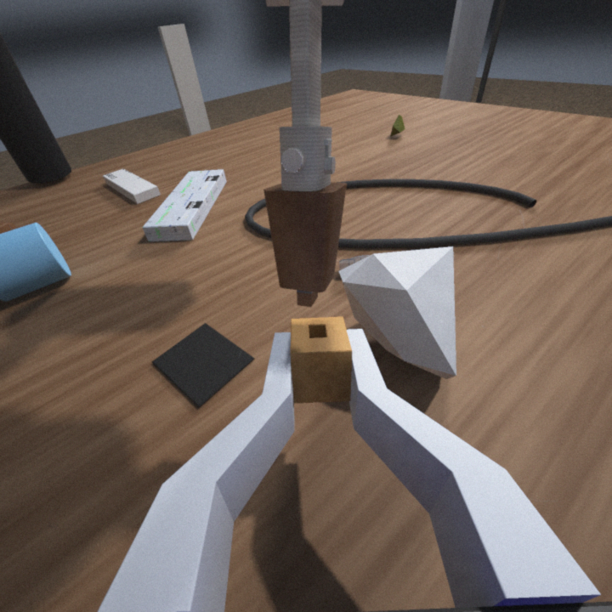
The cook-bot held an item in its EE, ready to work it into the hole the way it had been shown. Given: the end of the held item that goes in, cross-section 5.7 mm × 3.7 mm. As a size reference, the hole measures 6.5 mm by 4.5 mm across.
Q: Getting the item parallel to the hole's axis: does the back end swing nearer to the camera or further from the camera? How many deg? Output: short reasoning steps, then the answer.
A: Tip at (307, 301)
50 mm back along its center line: (306, 54)
If it were straight, that would be at (298, 56)
The difference has a component of 0.7 px nearer to the camera
At about 1.32 px/mm, that's 0.7 / 1.32 = 0.5 mm
Its back end leans asin(0.5 / 50) = 1° that way, so its tip points further from the camera
Answer: further, 1°
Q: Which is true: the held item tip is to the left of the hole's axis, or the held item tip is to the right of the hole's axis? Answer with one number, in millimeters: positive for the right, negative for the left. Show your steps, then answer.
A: Tip at (307, 301), hole at (317, 330)
Gap along the axis ≈ 9.1 mm
Pushed straight in, it lands at (308, 332)
Its miss has a component of 8.6 px to the left
Scale that way ≈ 3.76 px/mm
Offset = 8.6 / 3.76 = 2.3 mm
Answer: -2.3
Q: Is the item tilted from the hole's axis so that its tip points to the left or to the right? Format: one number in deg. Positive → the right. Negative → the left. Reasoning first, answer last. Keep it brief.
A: Tip at (307, 301)
50 mm back along its center line: (306, 54)
If it were straight, that would be at (298, 56)
The difference has a component of 7.7 px to the right
At about 5.51 px/mm, that's 7.7 / 5.51 = 1.4 mm
Its back end leans asin(1.4 / 50) = 2° that way, so its tip points to the left
Answer: -2
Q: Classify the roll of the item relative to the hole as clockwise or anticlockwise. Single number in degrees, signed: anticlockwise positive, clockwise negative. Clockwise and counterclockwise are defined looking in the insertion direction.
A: -19
